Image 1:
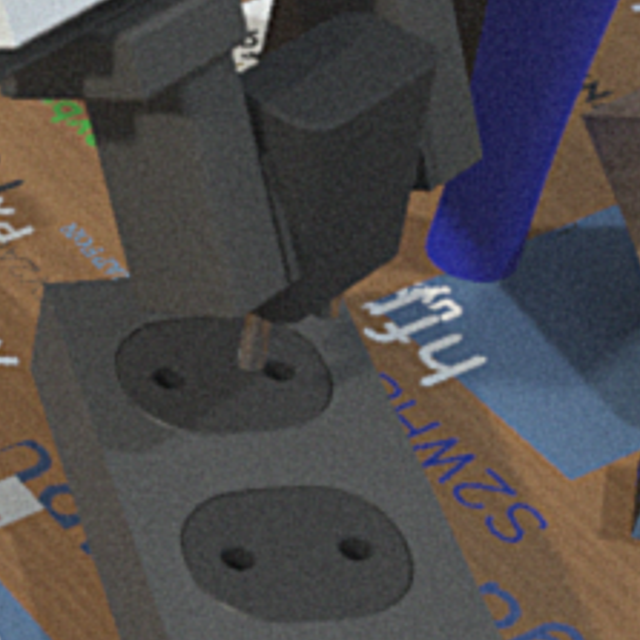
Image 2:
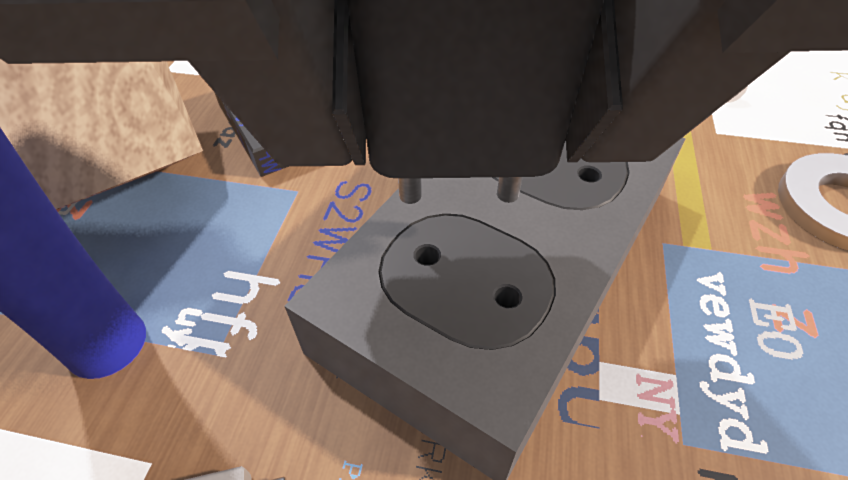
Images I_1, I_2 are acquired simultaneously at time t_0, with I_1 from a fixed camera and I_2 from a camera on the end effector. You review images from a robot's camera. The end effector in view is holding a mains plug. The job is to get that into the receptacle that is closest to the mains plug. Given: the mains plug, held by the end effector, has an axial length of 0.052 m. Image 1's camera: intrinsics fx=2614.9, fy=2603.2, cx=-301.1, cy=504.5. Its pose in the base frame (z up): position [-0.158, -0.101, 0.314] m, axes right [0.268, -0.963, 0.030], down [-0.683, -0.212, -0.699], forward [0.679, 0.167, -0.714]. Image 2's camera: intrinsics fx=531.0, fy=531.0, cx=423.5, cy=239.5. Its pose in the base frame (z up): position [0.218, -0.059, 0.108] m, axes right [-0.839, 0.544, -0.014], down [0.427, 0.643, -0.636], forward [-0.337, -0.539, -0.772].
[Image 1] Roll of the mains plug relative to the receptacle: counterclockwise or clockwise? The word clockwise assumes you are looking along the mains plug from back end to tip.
counterclockwise
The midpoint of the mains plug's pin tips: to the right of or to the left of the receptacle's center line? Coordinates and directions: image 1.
right
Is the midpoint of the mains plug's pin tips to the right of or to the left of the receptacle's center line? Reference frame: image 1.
right
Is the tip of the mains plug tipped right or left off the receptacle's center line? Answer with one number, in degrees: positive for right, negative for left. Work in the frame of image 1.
+3.4
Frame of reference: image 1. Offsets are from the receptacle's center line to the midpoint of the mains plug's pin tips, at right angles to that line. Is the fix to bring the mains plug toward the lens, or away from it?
Away from the lens, 3.5 mm.
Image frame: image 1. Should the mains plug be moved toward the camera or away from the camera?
away from the camera
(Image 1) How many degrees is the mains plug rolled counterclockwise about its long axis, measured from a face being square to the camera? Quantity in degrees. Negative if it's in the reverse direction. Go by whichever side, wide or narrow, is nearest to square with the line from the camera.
-32.7
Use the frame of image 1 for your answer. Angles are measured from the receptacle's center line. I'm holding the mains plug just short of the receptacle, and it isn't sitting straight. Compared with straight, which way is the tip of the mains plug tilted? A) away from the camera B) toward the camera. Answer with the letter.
B
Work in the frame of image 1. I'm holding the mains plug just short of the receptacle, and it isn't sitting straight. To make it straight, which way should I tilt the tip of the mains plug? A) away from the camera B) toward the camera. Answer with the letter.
A
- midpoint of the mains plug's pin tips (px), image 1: (288, 339)
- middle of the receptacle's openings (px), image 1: (223, 373)
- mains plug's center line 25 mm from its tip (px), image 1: (310, 214)
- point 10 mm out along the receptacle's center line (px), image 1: (234, 329)
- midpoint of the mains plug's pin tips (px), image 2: (458, 196)
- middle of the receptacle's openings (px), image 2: (466, 274)
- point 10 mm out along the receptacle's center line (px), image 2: (468, 243)
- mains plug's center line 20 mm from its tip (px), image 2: (463, 118)
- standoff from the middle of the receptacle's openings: 13.3 mm
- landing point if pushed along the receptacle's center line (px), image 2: (456, 239)
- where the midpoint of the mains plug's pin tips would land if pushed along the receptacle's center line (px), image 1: (272, 398)
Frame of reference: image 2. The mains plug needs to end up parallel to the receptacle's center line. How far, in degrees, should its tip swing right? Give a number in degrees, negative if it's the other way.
+0.4
